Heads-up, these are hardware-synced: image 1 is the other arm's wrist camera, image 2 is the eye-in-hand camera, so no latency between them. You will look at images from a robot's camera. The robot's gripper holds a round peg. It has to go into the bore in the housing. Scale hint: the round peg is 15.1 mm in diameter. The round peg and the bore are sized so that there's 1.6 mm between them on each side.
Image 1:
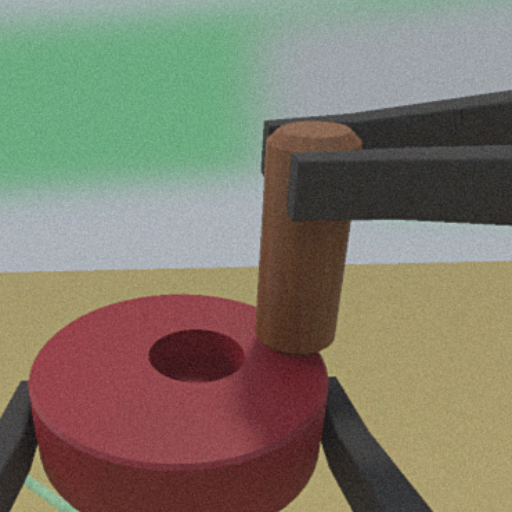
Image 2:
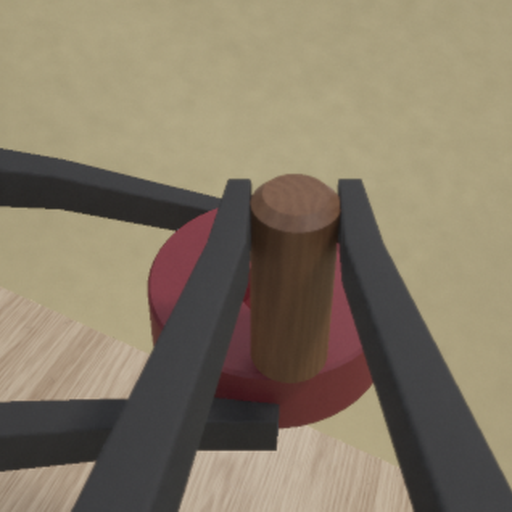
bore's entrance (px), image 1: [196, 354]
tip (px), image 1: [293, 340]
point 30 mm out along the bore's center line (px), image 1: [196, 204]
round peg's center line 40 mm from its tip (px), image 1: [314, 130]
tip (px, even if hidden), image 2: [288, 356]
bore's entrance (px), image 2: [280, 287]
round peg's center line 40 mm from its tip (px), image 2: [296, 194]
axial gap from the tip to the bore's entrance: 0.6 mm
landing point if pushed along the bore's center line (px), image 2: [288, 359]
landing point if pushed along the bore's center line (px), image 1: [293, 343]

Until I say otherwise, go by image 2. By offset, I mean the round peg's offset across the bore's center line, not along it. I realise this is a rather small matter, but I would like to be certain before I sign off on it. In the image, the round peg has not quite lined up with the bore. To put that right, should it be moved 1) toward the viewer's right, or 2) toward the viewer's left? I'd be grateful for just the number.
2

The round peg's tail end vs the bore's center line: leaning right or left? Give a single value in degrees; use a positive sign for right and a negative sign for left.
0

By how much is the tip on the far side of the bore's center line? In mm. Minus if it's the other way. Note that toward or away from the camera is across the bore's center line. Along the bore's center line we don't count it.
-19.3

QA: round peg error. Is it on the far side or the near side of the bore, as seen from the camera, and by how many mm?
Near side, 19.3 mm

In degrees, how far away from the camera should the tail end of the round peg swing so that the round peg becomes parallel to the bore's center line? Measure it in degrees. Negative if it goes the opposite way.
0

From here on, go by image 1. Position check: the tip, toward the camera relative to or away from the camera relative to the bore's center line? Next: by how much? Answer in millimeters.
away, 6.0 mm

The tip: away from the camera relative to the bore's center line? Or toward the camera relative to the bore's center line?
away
